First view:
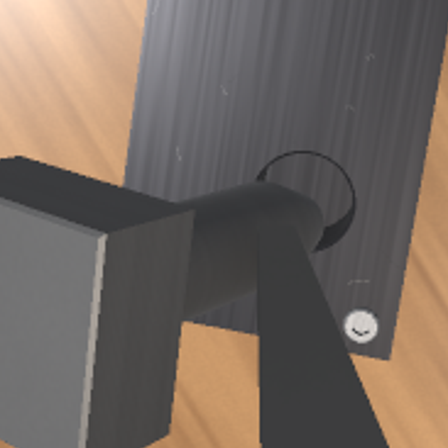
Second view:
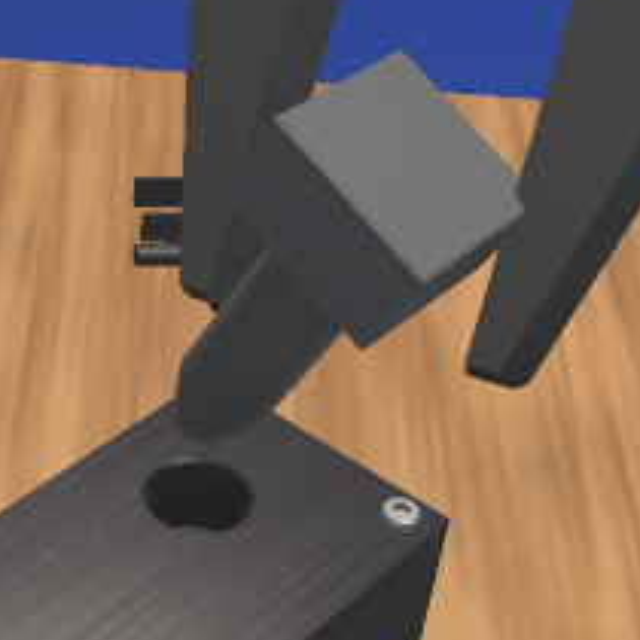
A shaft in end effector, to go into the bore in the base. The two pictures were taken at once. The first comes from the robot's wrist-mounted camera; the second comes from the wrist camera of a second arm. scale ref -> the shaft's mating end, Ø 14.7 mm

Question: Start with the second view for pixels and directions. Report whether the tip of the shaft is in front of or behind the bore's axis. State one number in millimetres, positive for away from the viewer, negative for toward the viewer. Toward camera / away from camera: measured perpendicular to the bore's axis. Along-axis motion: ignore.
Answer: 0

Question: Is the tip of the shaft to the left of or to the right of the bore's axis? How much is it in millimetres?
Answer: Left, 1 mm

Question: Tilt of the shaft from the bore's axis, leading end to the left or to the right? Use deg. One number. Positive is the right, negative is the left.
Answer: -21

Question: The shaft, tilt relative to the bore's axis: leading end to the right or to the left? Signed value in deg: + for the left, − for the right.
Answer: 21

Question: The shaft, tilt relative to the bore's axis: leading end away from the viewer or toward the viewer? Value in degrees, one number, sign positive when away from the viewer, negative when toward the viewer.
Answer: 14

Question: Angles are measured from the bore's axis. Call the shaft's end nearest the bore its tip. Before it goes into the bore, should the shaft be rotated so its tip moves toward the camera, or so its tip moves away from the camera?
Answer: It should be rotated so its tip moves toward the camera.

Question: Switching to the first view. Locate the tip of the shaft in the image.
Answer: (298, 221)

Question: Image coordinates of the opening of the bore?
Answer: (303, 202)

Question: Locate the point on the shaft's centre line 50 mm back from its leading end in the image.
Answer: (64, 298)

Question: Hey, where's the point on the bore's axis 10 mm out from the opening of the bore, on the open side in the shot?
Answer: (296, 216)

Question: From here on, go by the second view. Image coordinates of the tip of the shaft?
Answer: (200, 417)

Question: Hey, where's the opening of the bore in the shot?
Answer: (198, 495)

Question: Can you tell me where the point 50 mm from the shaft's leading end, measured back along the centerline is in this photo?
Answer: (370, 210)

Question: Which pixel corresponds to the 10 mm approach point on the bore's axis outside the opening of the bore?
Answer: (203, 445)

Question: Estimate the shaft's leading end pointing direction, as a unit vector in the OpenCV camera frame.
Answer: [-0.40, 0.48, 0.78]

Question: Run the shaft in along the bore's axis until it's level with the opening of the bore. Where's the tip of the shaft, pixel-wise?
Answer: (191, 495)

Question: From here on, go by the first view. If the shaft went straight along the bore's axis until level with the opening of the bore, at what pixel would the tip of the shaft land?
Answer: (307, 198)

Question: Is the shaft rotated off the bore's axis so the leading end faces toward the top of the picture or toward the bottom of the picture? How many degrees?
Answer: Down, 2 deg

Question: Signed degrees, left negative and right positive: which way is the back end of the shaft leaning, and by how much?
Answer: -25°
